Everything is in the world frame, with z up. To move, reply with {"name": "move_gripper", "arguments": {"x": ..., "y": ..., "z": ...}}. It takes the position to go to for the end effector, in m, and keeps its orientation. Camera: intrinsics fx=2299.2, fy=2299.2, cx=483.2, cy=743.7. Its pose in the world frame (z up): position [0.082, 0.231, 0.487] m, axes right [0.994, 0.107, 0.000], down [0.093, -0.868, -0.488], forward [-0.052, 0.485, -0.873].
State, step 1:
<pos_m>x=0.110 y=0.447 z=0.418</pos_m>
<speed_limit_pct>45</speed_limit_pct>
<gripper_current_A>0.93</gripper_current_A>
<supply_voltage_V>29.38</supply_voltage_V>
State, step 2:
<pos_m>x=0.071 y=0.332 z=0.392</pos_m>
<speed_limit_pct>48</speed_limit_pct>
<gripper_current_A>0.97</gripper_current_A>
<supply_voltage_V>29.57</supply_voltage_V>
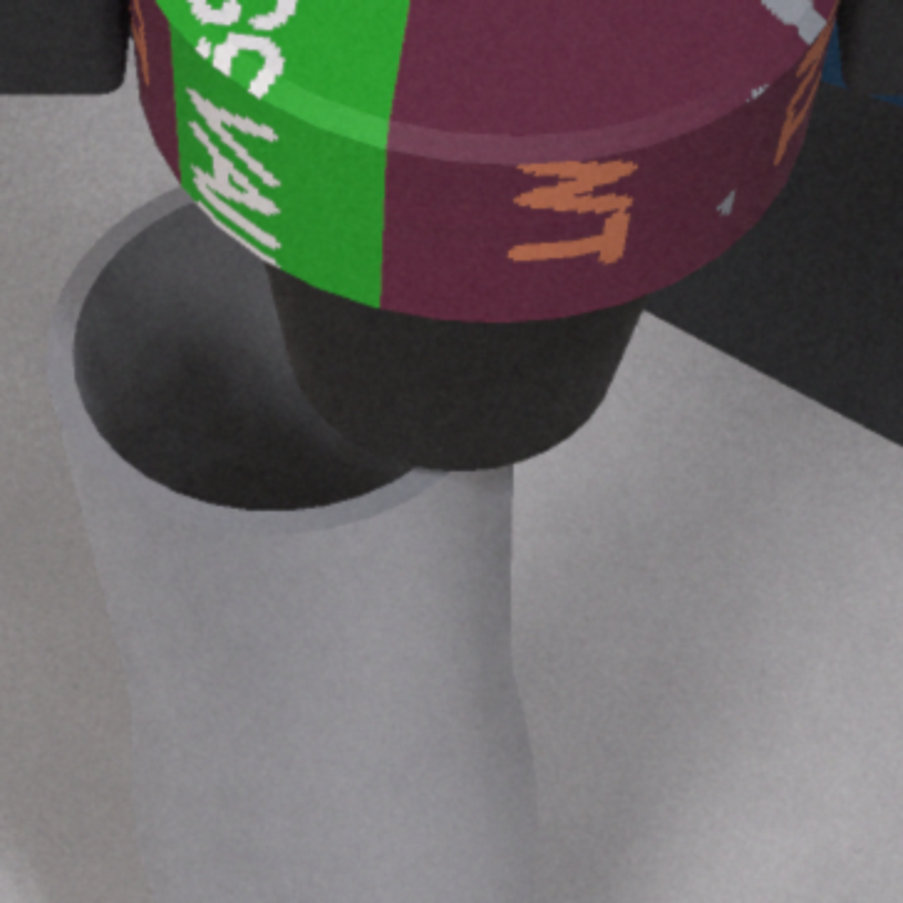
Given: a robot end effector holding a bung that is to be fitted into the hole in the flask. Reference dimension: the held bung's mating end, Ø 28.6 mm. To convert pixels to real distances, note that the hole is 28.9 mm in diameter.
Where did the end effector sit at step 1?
x=0.110 y=0.447 z=0.418

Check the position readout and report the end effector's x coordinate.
0.071 m

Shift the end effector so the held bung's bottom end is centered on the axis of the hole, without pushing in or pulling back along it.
{"name": "move_gripper", "arguments": {"x": 0.059, "y": 0.331, "z": 0.392}}

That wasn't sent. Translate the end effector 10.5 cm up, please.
{"name": "move_gripper", "arguments": {"x": 0.071, "y": 0.332, "z": 0.497}}
